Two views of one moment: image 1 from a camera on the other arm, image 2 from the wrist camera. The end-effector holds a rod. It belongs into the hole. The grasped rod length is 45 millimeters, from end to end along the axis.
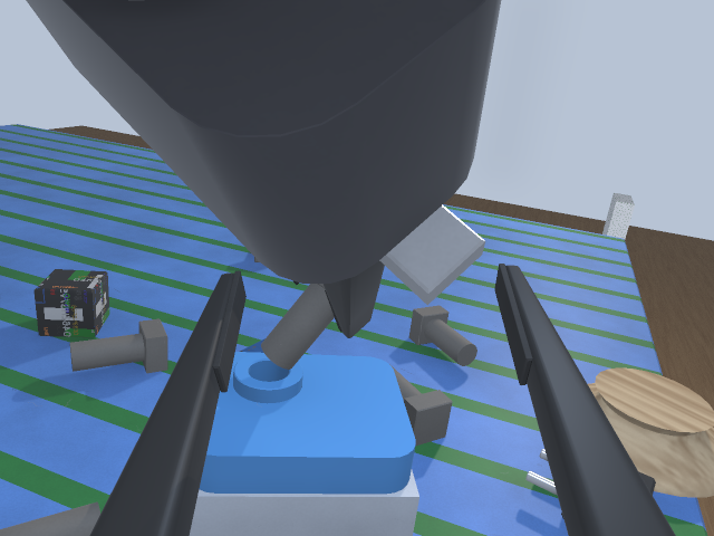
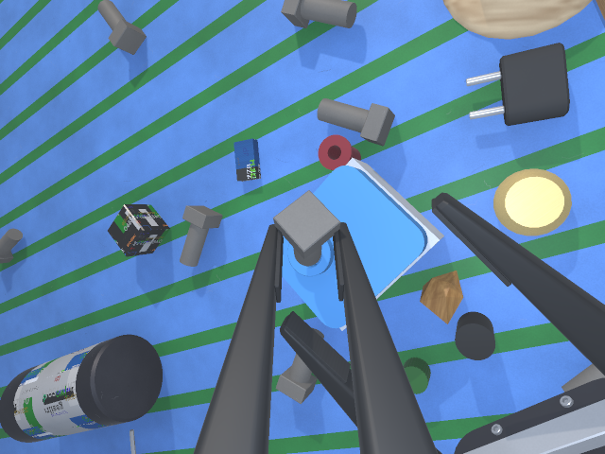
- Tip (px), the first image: (277, 355)
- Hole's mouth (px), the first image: (268, 369)
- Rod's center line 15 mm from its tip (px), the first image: (301, 325)
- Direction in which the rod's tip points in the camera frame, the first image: [-0.63, 0.75, 0.19]
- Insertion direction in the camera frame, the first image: [-0.11, 0.93, 0.36]
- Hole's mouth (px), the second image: (308, 253)
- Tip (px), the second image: (307, 252)
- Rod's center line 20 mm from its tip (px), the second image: (307, 240)
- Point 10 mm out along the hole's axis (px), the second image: (300, 255)
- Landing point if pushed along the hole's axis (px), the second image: (312, 251)
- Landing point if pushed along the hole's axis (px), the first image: (276, 371)
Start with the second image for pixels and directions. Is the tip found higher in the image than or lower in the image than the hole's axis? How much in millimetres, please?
0.3 mm higher
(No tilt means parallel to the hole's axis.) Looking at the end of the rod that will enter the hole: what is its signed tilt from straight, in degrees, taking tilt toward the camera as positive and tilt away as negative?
-29°
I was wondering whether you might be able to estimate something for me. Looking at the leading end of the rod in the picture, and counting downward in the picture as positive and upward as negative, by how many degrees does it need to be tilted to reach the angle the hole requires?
-18°
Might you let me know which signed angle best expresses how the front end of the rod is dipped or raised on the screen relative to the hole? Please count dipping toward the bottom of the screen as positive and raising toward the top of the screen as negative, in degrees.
+18°
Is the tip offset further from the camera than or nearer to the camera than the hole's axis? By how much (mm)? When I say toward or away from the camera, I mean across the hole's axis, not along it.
3.0 mm nearer
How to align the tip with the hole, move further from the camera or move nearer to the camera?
Further
